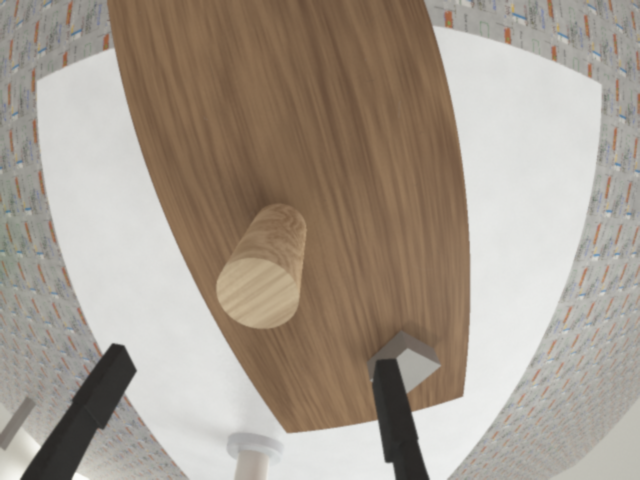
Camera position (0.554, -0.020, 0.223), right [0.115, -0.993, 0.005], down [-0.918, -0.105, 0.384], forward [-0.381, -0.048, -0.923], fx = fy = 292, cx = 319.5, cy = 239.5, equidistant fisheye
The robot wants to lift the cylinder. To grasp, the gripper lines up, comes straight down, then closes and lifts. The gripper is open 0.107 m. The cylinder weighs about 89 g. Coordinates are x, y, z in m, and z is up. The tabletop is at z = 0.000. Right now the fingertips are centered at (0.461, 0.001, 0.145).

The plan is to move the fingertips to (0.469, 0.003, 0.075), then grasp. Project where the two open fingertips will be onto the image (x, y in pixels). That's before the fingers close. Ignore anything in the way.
(179, 270) and (354, 271)

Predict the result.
It's held firmly, and lifts cleanly.

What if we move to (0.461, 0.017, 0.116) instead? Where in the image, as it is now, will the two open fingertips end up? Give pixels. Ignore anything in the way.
(132, 316) and (332, 326)

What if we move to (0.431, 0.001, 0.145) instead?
(147, 397) and (358, 413)
